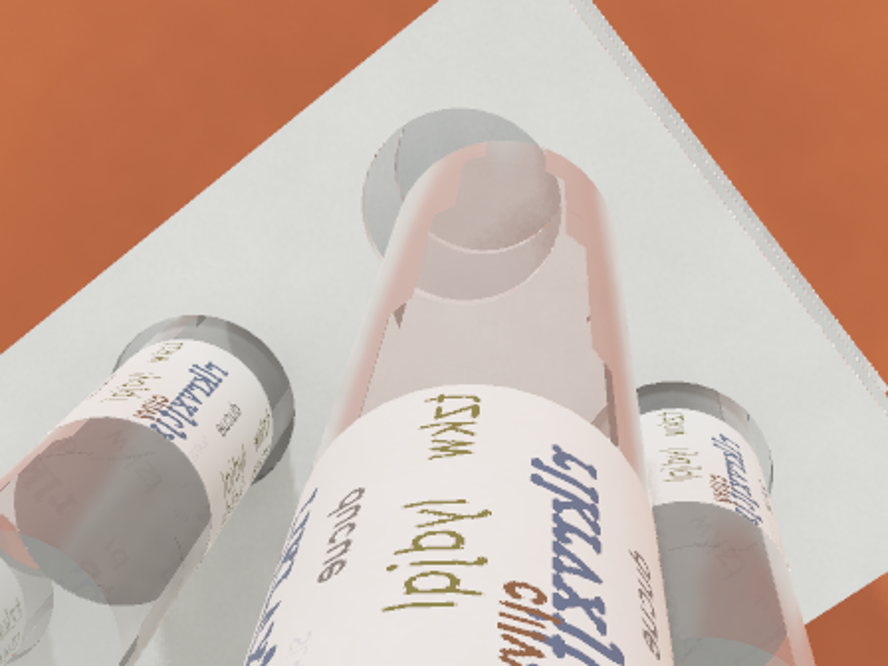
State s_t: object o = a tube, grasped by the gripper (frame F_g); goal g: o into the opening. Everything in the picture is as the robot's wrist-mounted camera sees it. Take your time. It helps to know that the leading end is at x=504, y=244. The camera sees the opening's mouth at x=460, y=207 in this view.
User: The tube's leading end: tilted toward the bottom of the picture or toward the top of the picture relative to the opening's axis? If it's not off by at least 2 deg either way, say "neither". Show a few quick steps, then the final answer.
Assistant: Leading end at x=504, y=244
50 mm back along its center line: x=480, y=490
If it were straight, that would be at x=449, y=415
The difference has a component of 75.4 px toward the bottom of the picture
At about 14.18 px/mm, that's 75.4 / 14.18 = 5.3 mm
Its tail end leans asin(5.3 / 50) = 6° that way, so its leading end points toward the top of the picture
=> Up
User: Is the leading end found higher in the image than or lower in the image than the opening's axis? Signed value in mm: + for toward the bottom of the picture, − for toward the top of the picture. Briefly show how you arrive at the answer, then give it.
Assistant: Leading end at x=504, y=244, opening at x=460, y=207
Gap along the axis ≈ 36.7 mm
Pushed straight in, it lands at x=526, y=179
Its miss has a component of 29.9 px toward the top of the picture
Scale that way ≈ 7.72 px/mm
Offset = 29.9 / 7.72 = 3.9 mm
=> -3.9
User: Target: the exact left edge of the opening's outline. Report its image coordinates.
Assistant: x=361, y=206
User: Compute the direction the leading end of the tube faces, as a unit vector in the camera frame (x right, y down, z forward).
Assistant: [0.05, -0.32, 0.95]
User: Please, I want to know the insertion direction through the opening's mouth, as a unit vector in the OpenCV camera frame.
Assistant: [0.10, -0.21, 0.97]
